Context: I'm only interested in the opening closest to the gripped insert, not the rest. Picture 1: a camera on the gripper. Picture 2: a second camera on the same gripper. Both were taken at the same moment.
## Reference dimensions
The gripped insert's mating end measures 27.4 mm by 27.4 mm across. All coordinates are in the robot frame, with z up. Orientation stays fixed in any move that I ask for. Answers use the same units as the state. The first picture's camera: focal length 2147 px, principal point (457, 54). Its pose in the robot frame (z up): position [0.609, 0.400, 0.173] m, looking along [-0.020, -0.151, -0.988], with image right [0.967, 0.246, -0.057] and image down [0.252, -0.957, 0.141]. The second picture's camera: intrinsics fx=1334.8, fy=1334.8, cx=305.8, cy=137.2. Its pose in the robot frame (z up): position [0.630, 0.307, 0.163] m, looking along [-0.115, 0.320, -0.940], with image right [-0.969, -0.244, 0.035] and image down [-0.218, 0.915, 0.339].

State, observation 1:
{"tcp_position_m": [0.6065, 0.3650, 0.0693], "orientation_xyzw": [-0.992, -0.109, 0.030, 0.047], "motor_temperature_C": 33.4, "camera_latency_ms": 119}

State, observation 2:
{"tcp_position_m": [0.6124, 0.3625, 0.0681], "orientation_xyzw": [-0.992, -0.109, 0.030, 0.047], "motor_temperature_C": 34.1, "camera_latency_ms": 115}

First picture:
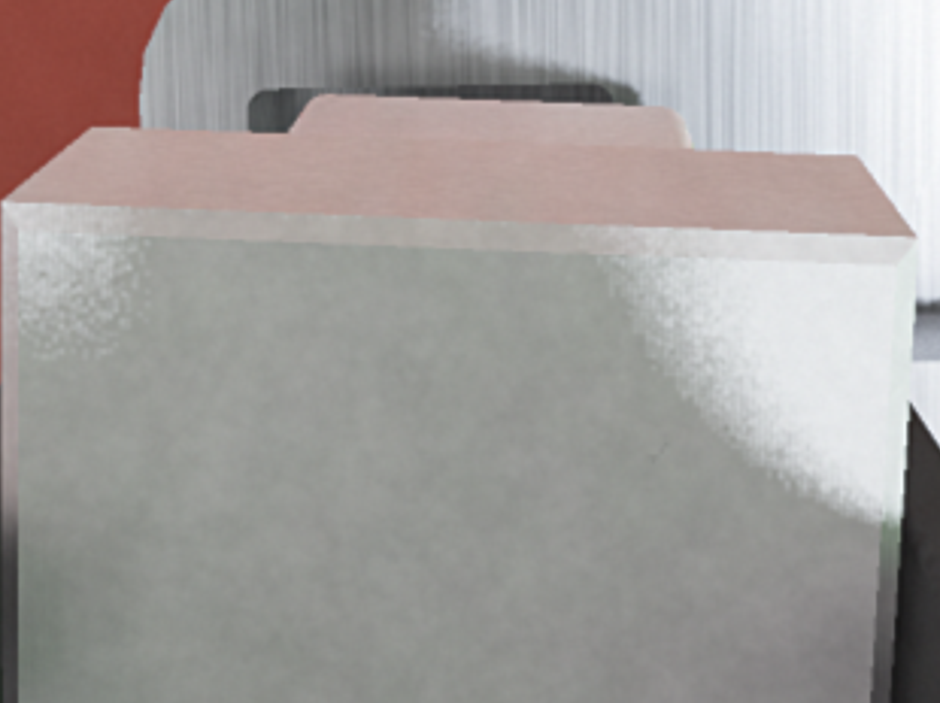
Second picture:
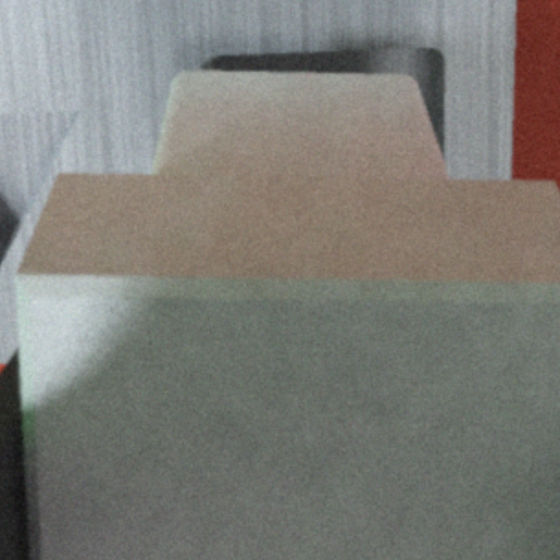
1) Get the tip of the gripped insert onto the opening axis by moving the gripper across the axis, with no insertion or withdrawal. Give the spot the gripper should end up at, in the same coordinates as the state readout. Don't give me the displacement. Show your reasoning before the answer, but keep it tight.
Now at [0.6124, 0.3625, 0.0681]
Move by [-0.0042, -0.0013, 0.0000]
x: 0.6124 - 0.0042 = 0.6082
y: 0.3625 - 0.0013 = 0.3612
z: 0.0681 + 0.0000 = 0.0681
Answer: [0.6082, 0.3612, 0.0681]
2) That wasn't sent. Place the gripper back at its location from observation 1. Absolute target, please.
[0.6065, 0.3650, 0.0693]
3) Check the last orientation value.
[-0.992, -0.109, 0.030, 0.047]
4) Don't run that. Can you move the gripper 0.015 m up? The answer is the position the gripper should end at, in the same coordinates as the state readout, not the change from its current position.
[0.6124, 0.3625, 0.0831]
